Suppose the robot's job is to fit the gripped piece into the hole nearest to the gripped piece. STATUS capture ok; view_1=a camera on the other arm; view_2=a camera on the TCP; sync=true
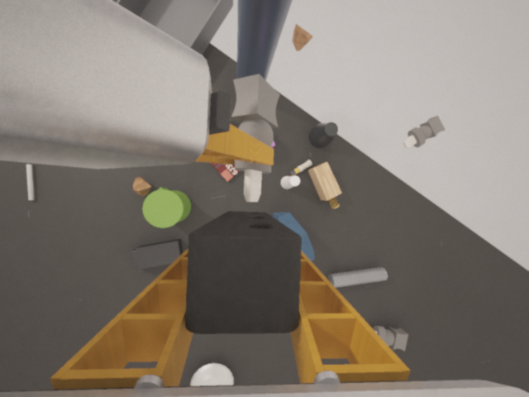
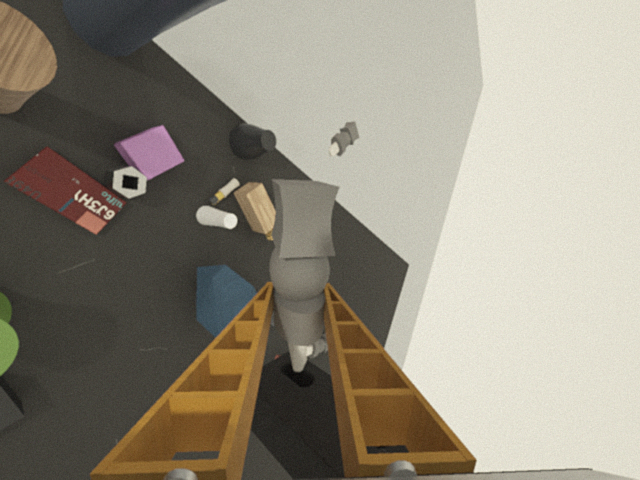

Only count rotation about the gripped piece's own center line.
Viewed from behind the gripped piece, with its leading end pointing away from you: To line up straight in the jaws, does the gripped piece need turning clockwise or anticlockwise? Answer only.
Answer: clockwise
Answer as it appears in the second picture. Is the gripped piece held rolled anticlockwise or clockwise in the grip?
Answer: anticlockwise
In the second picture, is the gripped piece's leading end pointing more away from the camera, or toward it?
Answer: away
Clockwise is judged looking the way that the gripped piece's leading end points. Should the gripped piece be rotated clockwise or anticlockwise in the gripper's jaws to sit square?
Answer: clockwise
